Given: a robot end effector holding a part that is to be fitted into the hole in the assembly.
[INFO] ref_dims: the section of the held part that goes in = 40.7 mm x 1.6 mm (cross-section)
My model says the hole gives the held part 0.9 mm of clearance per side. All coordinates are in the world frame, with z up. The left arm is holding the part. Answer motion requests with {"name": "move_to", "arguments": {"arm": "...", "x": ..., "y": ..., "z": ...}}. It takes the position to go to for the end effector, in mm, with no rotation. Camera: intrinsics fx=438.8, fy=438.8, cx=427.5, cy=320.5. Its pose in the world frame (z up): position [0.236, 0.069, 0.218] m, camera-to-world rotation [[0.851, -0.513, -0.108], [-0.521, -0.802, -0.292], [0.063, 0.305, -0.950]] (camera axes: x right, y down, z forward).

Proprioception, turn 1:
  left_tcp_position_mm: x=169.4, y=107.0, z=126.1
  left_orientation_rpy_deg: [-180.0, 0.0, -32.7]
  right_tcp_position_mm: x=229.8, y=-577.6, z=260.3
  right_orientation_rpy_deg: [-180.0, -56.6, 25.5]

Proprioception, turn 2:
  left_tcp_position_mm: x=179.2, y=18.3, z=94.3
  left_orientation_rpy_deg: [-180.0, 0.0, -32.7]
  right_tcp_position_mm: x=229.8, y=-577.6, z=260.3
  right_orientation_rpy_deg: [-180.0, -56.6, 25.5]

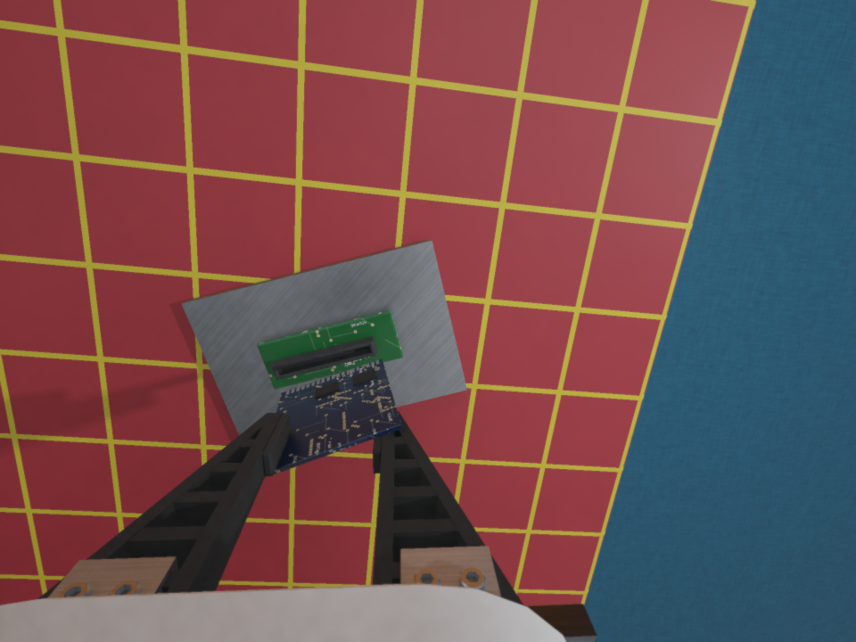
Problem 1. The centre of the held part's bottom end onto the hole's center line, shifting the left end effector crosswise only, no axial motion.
{"name": "move_to", "arguments": {"arm": "left", "x": 171.6, "y": 19.9, "z": 94.3}}
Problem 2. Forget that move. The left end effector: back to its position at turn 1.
{"name": "move_to", "arguments": {"arm": "left", "x": 169.4, "y": 107.0, "z": 126.1}}
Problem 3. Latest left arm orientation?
[-180.0, 0.0, -32.7]
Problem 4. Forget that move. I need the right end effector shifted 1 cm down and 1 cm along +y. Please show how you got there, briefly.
Now at x=229.8, y=-577.6, z=260.3
Move by x=0.0, y=10.0, z=-10.0
x: 229.8 + 0.0 = 229.8
y: -577.6 + 10.0 = -567.6
z: 260.3 - 10.0 = 250.3
Answer: {"name": "move_to", "arguments": {"arm": "right", "x": 229.8, "y": -567.6, "z": 250.3}}
